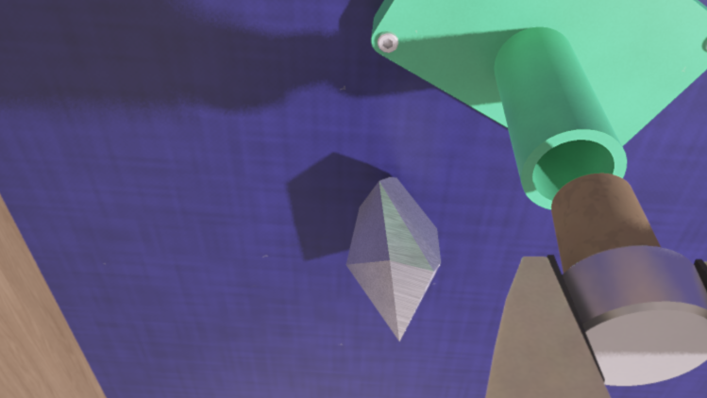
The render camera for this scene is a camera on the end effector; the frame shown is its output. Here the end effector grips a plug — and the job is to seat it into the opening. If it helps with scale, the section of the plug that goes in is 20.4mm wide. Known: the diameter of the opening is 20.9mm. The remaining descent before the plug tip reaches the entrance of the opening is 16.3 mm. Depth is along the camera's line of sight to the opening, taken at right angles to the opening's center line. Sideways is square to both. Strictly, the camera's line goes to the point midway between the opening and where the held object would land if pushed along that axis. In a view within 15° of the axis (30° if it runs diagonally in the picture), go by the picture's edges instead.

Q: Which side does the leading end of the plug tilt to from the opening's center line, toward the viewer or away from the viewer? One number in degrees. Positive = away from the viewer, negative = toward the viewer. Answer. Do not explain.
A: -3.2
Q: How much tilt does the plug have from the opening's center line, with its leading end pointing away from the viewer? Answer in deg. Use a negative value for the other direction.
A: -3.2
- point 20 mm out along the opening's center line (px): [592, 224]
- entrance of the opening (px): [573, 172]
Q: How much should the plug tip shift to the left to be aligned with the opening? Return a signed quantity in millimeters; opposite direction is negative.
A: +2
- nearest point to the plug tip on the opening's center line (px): [588, 214]
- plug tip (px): [591, 202]
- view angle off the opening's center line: 40.8°
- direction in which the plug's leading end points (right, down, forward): [0.02, -0.70, 0.71]
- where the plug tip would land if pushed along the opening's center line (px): [575, 161]
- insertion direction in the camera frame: [0.02, -0.66, 0.75]
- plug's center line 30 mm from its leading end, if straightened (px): [629, 303]
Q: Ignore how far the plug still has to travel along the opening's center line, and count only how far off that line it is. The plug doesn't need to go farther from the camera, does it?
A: Yes, it does.
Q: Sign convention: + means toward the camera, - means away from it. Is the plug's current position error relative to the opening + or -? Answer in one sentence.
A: The error is +.
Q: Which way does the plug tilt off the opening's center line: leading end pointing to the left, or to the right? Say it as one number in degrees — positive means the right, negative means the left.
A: +1.5
